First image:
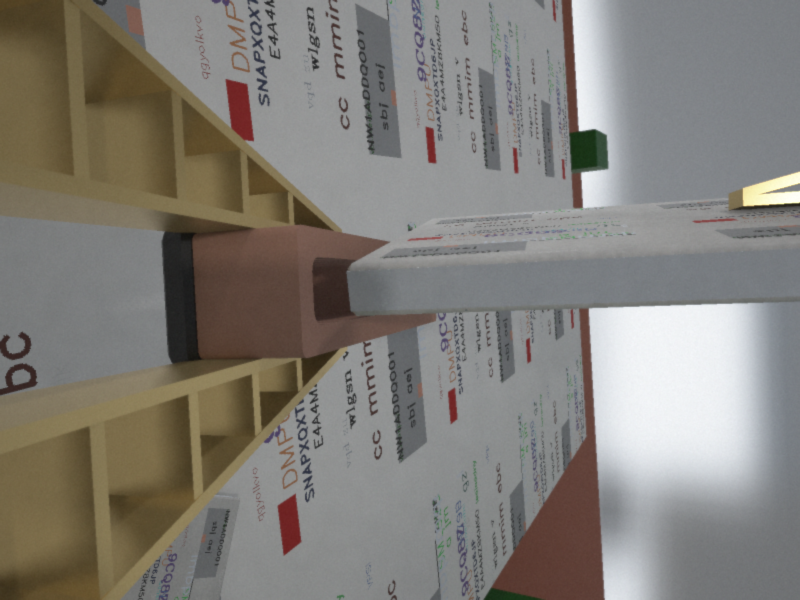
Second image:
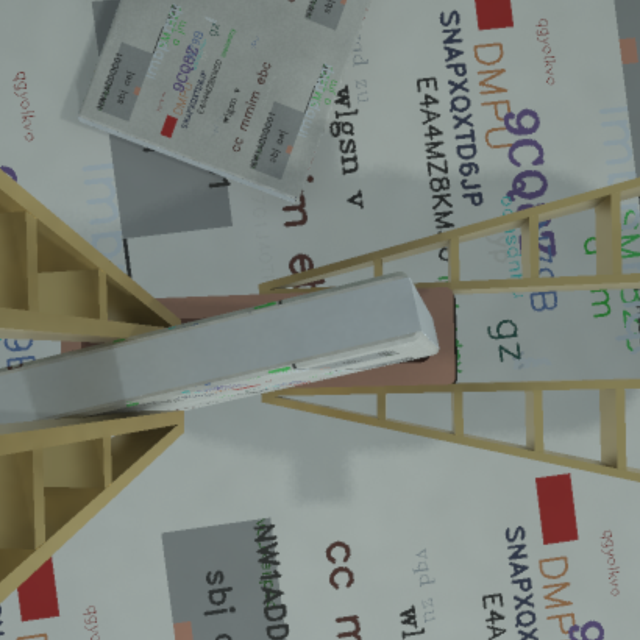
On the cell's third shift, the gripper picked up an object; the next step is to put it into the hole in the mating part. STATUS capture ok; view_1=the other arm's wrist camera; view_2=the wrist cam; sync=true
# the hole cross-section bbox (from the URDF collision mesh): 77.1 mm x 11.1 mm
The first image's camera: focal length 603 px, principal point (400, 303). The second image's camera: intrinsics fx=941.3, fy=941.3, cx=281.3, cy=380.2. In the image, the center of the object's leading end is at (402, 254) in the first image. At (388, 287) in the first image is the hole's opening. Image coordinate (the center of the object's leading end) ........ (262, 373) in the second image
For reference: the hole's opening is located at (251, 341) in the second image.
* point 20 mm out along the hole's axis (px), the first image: (478, 283)
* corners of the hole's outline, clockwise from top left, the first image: (311, 256), (430, 266), (431, 305), (314, 325)
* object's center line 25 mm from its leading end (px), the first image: (521, 247)
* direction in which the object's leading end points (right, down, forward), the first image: [-0.97, 0.04, 0.24]
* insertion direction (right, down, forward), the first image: [-0.96, 0.04, 0.29]
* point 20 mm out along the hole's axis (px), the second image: (234, 338)
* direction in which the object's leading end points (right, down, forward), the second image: [0.19, -0.01, 0.98]
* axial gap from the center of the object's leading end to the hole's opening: 4 mm
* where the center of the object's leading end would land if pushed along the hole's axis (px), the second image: (265, 373)
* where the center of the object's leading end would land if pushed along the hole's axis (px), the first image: (382, 255)

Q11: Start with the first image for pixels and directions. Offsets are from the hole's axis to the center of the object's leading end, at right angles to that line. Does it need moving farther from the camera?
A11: Yes.

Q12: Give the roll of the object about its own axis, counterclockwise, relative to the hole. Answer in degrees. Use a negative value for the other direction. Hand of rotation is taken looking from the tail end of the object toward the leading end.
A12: 11

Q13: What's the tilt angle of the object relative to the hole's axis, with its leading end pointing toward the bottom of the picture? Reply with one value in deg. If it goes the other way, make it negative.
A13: 0

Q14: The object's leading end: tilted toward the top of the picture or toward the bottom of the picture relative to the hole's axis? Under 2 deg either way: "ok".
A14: ok

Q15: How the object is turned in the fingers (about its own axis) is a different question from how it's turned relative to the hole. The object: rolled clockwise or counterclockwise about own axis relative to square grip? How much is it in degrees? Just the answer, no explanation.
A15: 11 deg counterclockwise

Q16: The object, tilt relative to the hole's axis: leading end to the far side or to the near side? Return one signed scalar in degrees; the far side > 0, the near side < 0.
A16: -3

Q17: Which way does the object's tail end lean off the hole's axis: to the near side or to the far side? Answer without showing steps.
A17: far side

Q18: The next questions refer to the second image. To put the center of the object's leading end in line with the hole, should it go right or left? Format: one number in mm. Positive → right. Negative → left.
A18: -3
